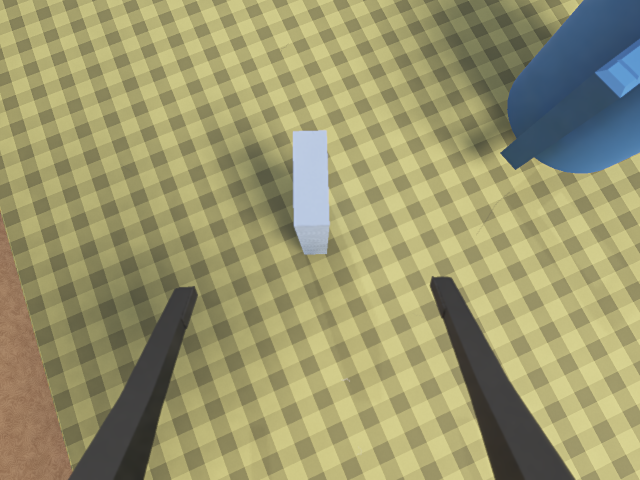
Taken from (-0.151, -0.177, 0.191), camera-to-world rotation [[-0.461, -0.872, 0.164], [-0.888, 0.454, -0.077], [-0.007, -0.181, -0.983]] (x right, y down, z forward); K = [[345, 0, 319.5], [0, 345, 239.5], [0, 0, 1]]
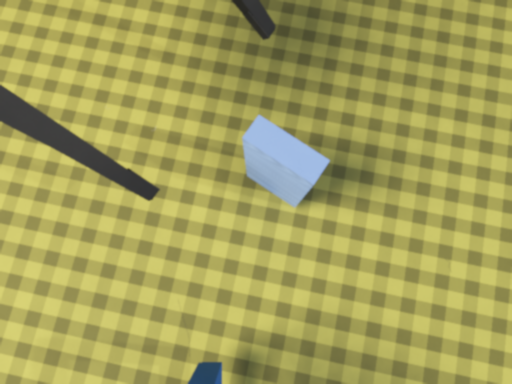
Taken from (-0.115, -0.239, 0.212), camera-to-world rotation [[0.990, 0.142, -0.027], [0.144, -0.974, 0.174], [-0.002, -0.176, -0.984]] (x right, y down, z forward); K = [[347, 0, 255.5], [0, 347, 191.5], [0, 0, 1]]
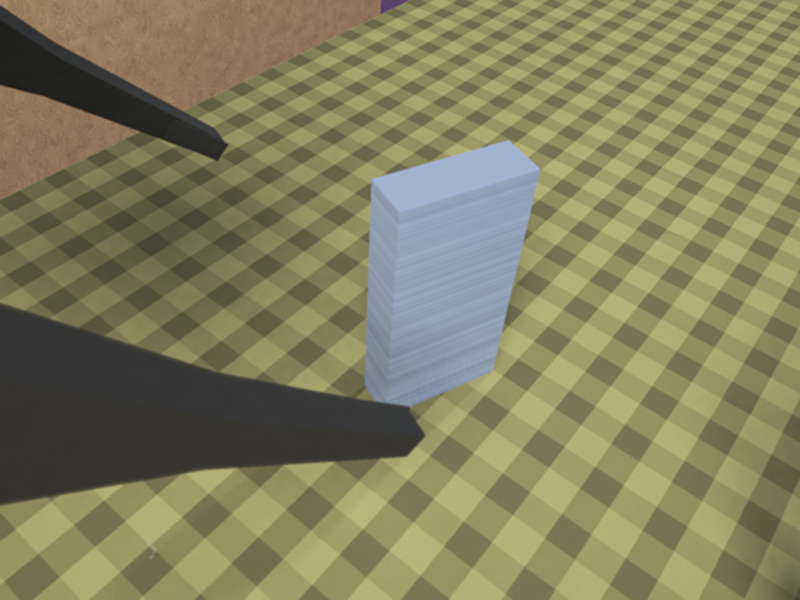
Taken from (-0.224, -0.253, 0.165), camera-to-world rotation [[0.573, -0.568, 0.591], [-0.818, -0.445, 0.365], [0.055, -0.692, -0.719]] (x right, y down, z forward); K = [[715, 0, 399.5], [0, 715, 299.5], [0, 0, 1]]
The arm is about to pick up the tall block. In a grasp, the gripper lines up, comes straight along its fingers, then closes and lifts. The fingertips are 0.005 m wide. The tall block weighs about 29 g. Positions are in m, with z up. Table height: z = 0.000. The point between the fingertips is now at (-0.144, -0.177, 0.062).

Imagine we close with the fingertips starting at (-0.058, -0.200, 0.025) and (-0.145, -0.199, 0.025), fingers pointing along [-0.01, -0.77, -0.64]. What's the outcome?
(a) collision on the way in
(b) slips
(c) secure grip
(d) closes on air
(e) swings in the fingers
c
